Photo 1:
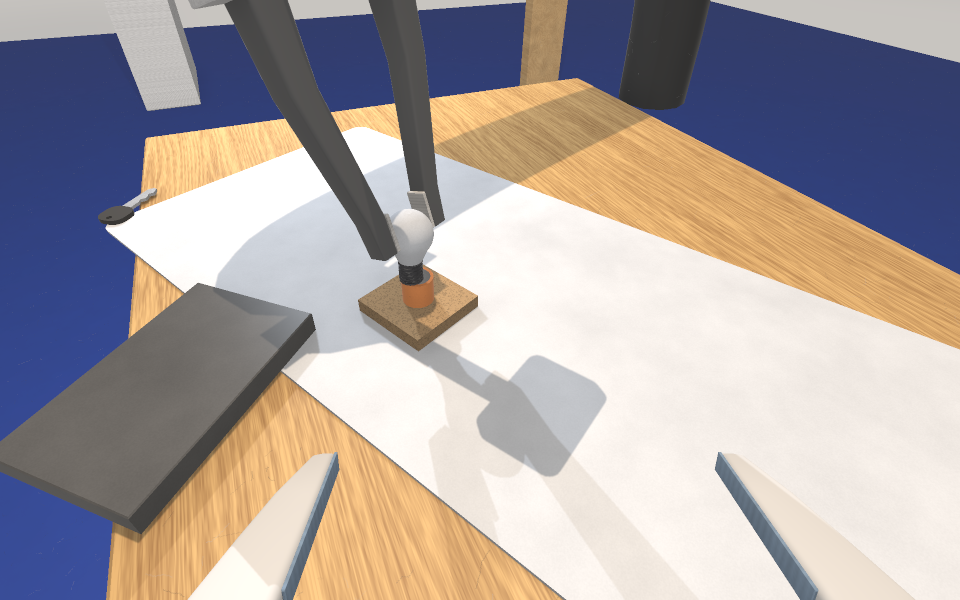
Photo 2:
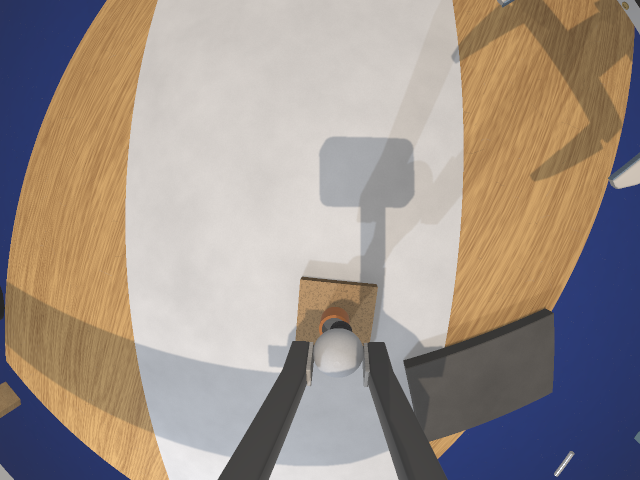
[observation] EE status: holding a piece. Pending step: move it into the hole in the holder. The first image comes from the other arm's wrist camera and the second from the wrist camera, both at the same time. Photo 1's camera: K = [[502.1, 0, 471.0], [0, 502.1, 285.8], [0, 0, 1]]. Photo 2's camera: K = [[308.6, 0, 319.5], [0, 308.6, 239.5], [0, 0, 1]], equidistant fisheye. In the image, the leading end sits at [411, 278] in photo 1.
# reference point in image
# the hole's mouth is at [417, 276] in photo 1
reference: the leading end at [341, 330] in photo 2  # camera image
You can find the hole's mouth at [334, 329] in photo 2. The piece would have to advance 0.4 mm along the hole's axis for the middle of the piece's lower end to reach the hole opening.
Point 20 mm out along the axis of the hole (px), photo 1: [415, 247]
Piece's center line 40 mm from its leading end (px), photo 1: [408, 217]
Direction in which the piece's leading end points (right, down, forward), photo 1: [-0.04, 0.79, 0.61]
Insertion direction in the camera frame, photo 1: [-0.02, 0.77, 0.63]
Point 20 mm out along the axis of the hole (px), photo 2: [333, 343]
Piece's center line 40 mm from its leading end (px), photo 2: [337, 361]
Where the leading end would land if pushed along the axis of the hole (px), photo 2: [341, 330]
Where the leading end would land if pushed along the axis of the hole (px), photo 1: [411, 279]
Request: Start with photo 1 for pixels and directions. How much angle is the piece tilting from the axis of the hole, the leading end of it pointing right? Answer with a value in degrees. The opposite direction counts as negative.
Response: -1
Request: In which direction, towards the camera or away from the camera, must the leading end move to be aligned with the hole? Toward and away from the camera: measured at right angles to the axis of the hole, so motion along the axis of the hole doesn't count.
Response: Away
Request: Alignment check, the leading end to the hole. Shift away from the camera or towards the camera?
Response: Away
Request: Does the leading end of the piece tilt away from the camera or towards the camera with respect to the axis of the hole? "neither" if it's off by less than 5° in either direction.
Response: neither
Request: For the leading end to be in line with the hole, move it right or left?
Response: Right
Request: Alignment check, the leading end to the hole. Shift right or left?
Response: Right
